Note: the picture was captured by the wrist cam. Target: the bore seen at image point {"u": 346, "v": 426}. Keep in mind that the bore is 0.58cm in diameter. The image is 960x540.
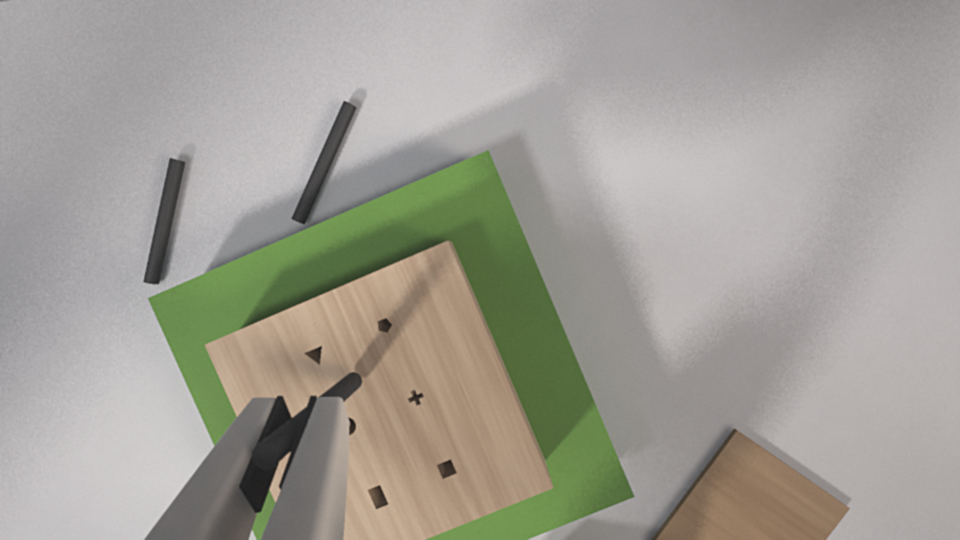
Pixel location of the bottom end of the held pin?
(353, 380)

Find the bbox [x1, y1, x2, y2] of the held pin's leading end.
[344, 372, 362, 389]

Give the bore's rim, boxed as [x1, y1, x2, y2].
[337, 417, 356, 435]

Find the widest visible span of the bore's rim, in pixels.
19 px

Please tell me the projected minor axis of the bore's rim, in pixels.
18 px

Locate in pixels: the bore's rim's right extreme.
(356, 426)

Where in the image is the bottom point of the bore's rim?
(346, 435)

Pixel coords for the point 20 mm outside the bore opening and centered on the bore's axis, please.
(324, 455)

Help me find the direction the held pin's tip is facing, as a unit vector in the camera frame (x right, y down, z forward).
[0.10, -0.06, 0.99]

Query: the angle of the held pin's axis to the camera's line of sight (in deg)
26°

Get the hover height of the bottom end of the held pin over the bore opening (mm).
2.5 mm

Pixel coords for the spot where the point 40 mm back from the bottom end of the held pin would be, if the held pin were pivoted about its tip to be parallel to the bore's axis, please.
(301, 434)

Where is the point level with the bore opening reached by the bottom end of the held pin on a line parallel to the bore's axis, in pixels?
(355, 378)

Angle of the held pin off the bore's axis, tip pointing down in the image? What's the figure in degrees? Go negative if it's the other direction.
-1

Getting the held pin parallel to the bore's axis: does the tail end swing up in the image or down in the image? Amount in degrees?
up, 1°

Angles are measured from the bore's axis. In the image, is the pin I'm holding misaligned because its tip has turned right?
Yes

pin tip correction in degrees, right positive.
-4

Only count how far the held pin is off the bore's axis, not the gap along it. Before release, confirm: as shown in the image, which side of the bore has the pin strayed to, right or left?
Right

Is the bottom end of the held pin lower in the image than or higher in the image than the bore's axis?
higher

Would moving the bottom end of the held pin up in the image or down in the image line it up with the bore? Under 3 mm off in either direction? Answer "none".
down

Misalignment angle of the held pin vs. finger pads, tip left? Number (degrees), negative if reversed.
-4

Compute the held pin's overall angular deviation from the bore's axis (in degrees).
4°
